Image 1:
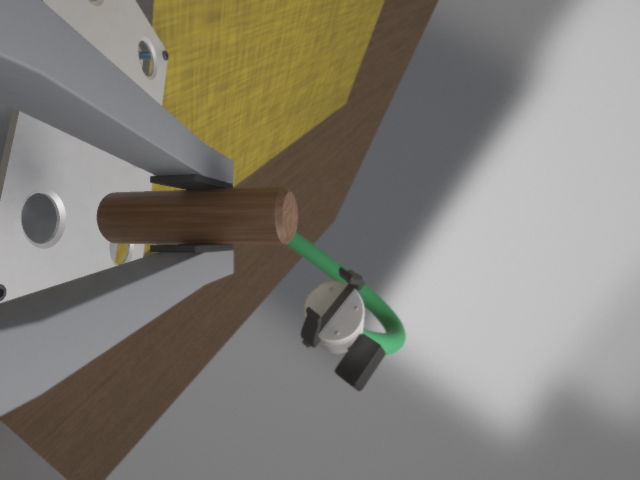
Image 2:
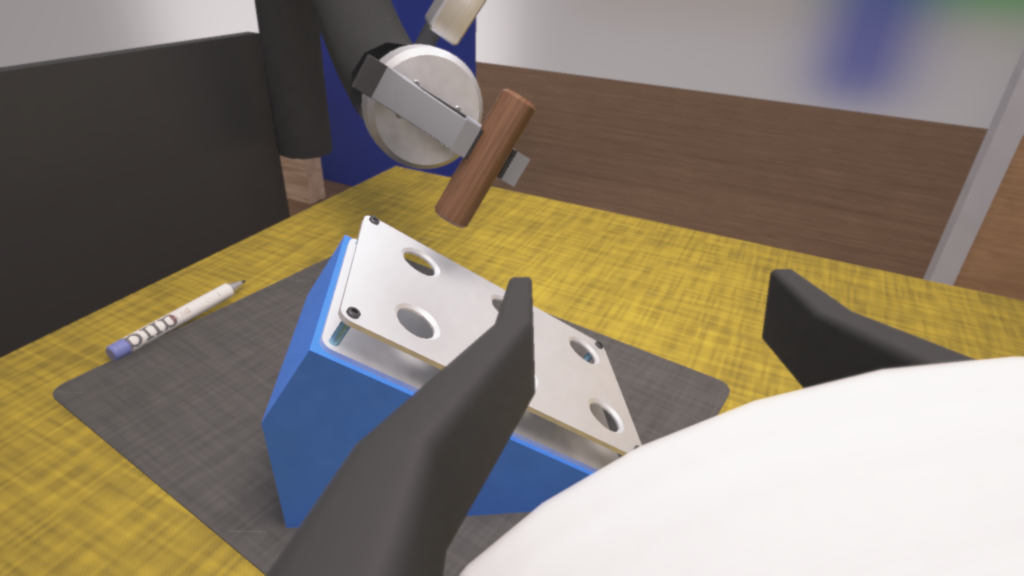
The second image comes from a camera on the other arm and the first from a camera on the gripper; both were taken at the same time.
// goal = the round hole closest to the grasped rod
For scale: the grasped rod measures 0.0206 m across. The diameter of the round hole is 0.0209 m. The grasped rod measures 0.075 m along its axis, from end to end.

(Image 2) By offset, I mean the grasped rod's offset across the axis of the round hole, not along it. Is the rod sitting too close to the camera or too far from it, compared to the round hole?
Too far
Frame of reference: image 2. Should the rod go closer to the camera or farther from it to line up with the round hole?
Closer
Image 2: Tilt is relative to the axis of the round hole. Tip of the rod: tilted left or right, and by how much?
Right by 5°
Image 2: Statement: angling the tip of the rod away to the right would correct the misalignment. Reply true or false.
false
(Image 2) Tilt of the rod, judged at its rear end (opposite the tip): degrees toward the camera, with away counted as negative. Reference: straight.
-12°
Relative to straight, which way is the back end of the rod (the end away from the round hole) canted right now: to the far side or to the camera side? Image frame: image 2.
Far side
